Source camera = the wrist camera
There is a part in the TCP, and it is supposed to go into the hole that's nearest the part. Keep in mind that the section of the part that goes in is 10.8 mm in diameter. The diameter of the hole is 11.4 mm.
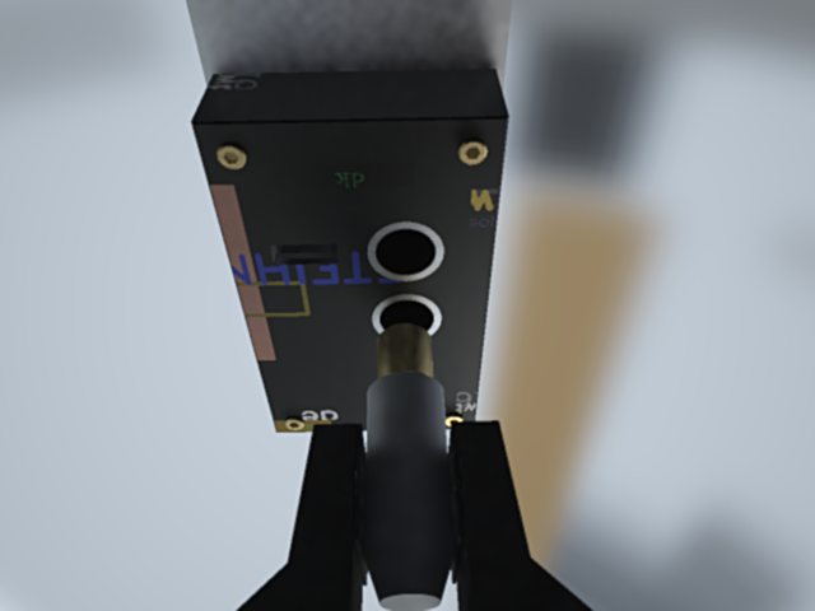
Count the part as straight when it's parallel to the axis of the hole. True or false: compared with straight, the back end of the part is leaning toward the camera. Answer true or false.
false

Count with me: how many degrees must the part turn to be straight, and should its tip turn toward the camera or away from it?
5 degrees, away from the camera.
